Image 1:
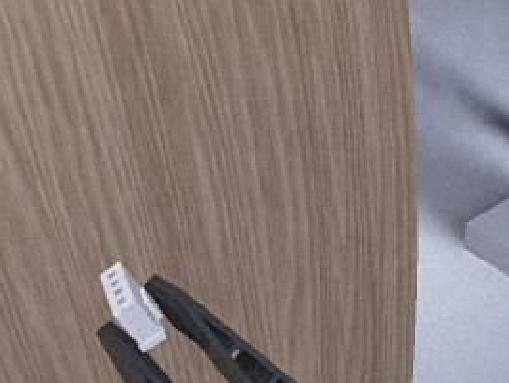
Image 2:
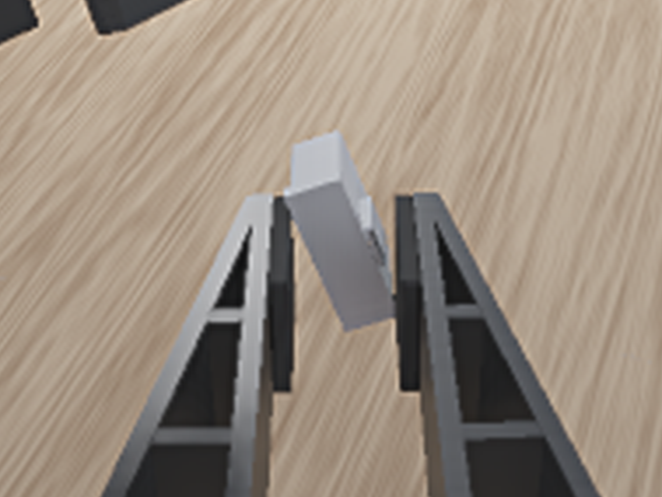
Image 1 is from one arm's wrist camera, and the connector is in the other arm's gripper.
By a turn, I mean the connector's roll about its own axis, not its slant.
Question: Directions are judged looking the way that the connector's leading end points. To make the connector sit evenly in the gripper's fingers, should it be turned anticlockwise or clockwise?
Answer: clockwise
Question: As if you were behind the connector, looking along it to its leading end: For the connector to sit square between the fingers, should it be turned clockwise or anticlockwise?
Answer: clockwise
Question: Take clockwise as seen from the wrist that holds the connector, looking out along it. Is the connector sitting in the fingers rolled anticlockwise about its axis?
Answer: yes
